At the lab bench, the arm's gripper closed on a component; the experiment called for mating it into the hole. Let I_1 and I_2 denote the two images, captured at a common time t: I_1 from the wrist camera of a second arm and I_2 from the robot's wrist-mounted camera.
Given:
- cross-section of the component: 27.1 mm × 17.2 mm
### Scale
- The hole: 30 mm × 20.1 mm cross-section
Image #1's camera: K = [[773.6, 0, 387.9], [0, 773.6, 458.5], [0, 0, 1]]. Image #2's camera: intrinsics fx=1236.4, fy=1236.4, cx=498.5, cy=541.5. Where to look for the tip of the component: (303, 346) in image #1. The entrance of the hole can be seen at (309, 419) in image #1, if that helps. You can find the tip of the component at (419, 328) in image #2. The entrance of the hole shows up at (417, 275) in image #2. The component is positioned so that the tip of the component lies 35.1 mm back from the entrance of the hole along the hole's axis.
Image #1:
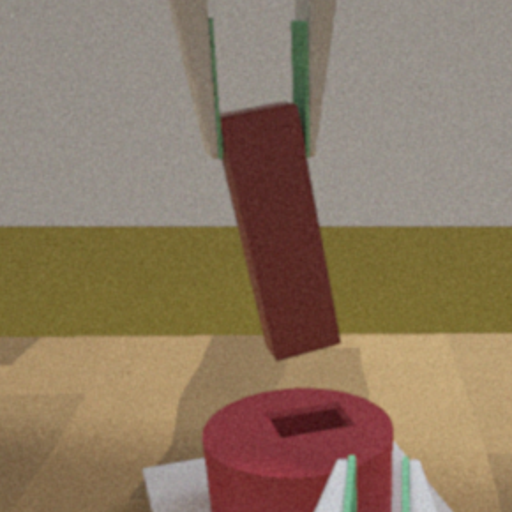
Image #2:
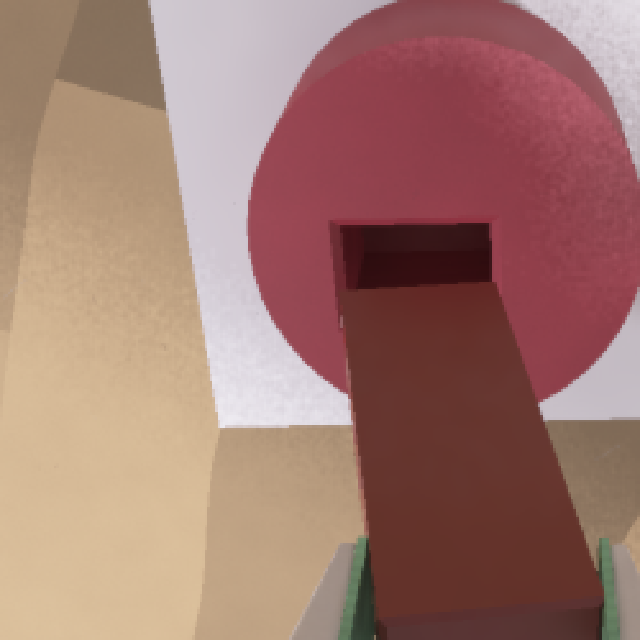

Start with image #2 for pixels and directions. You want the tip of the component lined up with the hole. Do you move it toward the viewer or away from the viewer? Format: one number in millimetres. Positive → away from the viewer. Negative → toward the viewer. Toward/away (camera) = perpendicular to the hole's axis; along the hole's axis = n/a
4.4

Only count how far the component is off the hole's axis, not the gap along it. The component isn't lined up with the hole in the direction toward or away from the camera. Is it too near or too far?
Too near

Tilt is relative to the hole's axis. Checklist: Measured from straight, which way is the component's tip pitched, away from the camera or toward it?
The tip is pitched 2° toward the camera.

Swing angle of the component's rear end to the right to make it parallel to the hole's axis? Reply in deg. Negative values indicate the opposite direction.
-9

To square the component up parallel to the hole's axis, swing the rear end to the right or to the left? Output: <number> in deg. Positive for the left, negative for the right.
9
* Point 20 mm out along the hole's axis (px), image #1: (307, 376)
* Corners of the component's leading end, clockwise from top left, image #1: (269, 349), (328, 333), (339, 344), (277, 361)
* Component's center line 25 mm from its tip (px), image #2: (435, 399)
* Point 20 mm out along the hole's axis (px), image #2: (412, 315)
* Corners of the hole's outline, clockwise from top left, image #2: (339, 229), (490, 226), (492, 320), (348, 323)
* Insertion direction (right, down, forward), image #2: [-0.01, -0.56, 0.83]
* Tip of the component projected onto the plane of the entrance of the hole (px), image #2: (427, 256)
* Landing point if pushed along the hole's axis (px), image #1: (307, 424)
